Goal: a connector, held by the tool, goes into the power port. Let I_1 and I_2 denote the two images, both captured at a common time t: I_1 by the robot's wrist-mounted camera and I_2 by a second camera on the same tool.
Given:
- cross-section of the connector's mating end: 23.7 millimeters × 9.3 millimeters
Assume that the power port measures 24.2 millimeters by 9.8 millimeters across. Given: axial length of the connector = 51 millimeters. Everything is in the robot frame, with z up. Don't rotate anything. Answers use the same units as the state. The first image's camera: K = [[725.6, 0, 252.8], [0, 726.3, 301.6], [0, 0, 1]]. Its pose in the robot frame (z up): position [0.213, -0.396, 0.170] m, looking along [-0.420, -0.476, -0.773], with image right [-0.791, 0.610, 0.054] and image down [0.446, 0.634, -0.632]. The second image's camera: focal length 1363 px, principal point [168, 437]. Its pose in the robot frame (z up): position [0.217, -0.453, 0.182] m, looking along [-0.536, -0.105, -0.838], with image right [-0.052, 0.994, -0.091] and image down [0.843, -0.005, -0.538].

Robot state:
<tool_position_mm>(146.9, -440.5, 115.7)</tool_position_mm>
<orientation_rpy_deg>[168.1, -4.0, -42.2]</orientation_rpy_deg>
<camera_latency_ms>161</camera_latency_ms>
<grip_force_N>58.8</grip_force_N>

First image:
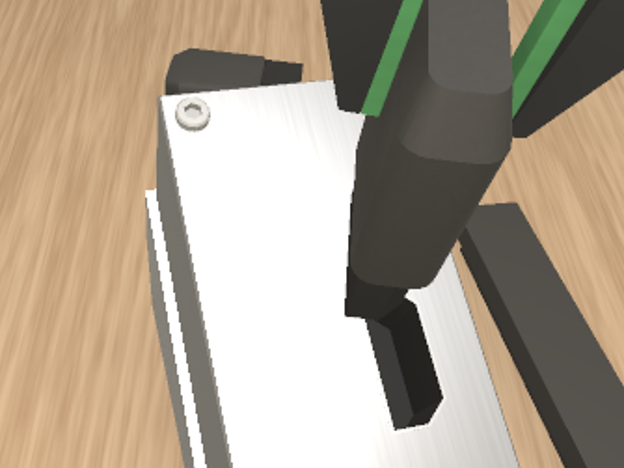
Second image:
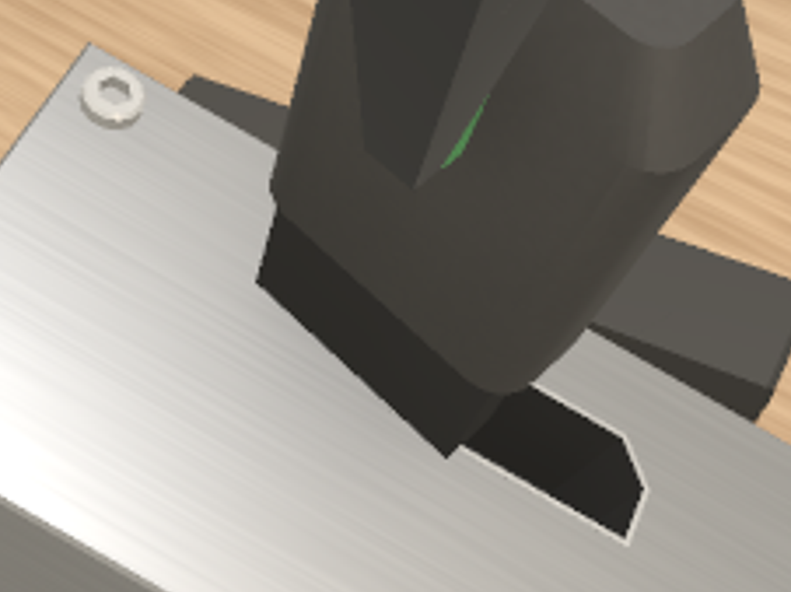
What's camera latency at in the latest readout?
161 ms
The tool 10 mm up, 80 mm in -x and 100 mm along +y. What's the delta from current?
(-80.0, 100.0, 10.0)
